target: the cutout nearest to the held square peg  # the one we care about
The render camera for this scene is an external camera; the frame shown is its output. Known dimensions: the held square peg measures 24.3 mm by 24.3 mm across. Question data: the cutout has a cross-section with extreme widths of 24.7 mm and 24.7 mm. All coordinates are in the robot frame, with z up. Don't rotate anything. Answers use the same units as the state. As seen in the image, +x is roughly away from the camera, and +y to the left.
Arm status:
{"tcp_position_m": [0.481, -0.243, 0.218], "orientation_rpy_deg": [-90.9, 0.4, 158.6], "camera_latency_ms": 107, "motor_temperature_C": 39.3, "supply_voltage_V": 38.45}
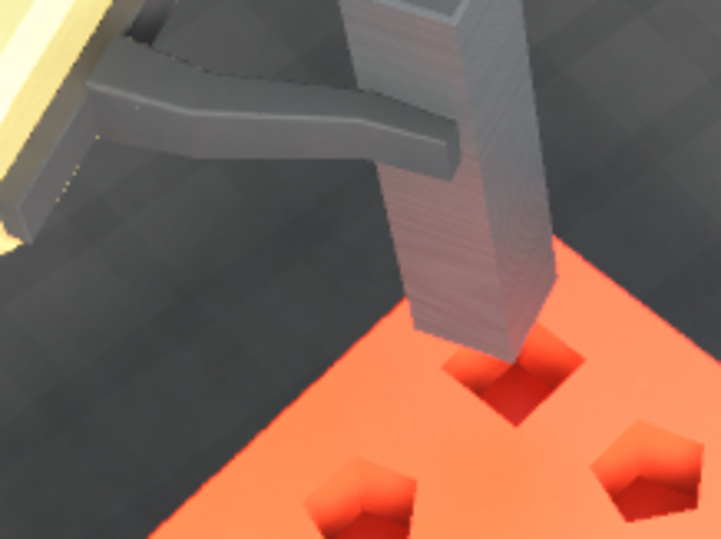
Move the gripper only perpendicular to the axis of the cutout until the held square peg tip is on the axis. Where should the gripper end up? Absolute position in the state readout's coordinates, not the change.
[0.489, -0.247, 0.218]

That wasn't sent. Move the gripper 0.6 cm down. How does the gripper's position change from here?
[0.000, 0.000, -0.006]
